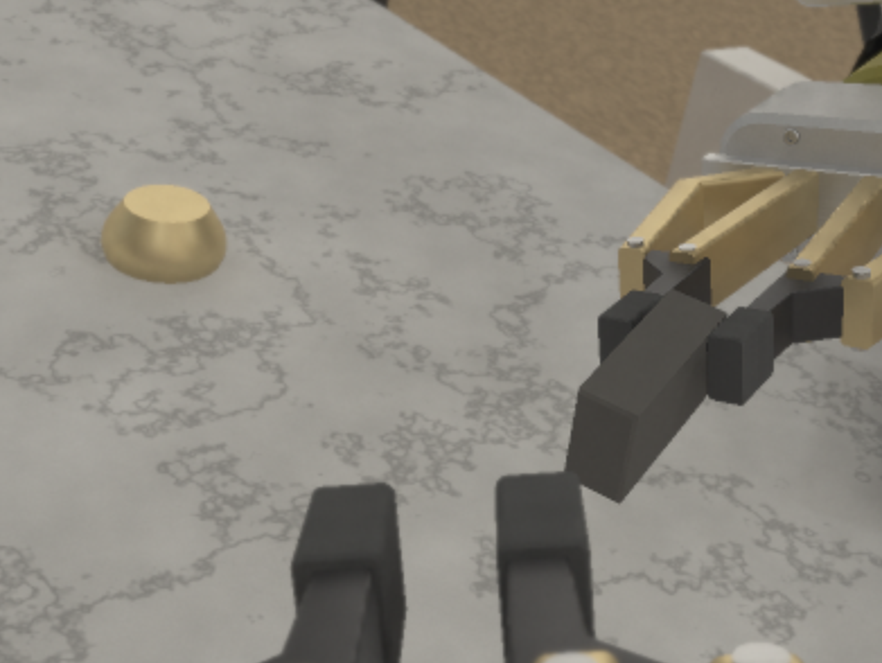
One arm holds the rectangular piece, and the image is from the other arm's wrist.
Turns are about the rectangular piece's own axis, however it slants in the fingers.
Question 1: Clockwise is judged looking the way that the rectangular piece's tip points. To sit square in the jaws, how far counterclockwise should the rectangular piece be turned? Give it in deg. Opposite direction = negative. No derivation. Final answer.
-16
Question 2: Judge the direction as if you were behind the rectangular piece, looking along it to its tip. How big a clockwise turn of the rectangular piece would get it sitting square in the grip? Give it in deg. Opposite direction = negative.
16
